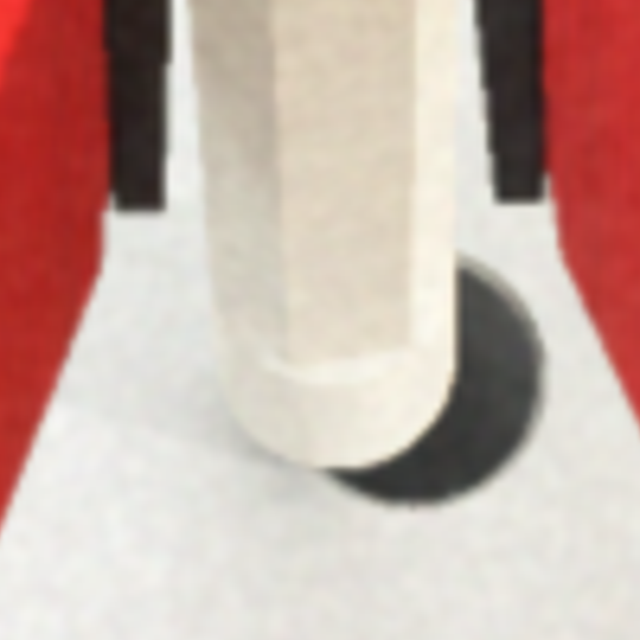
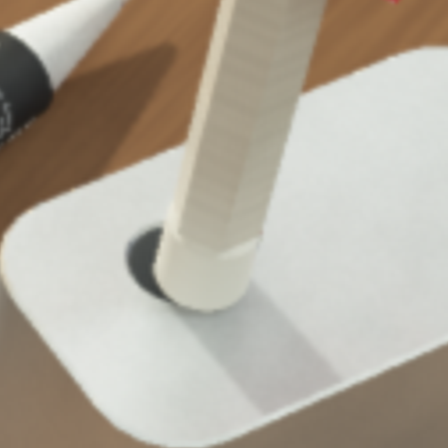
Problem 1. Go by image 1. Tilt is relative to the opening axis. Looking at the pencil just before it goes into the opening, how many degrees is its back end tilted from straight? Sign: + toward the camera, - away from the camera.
-1.6°

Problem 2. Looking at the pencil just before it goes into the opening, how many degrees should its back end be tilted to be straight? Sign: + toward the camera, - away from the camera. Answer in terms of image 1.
+1.6°

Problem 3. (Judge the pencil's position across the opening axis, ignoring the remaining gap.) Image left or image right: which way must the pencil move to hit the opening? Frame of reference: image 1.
Image right

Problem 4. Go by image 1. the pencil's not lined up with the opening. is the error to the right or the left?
to the left
